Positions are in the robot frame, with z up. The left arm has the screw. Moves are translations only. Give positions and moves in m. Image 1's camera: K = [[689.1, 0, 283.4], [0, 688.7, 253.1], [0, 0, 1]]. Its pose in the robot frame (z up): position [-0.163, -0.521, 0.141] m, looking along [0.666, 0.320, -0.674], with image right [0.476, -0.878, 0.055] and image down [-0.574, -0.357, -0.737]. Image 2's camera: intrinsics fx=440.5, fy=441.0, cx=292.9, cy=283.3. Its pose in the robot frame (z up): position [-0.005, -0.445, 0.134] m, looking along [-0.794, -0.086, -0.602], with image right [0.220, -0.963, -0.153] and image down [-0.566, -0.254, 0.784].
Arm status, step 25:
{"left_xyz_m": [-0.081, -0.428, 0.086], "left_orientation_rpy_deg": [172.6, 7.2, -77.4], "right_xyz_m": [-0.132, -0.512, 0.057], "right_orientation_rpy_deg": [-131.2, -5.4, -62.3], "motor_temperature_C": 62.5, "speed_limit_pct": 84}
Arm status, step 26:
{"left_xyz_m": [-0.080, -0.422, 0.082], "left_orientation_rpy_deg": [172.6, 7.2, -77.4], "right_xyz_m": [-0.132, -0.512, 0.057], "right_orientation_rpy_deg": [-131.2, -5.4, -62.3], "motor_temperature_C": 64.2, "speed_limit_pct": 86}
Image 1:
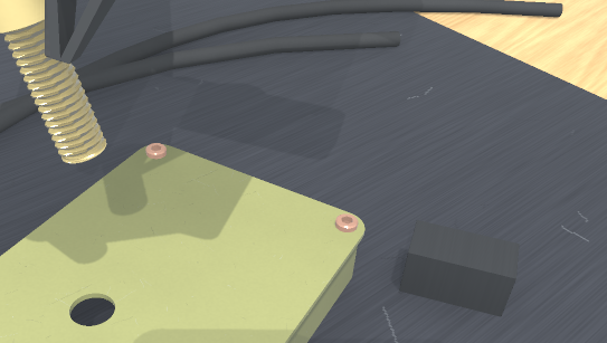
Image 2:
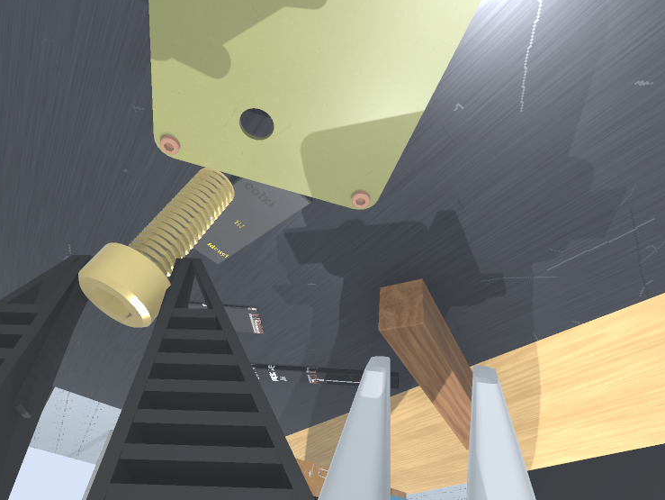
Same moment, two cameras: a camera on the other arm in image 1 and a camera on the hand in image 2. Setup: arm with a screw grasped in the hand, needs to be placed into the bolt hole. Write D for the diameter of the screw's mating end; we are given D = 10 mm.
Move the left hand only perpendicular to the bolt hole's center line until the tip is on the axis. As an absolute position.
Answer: [-0.089, -0.425, 0.082]

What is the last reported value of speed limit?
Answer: 86%

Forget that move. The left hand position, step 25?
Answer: [-0.081, -0.428, 0.086]
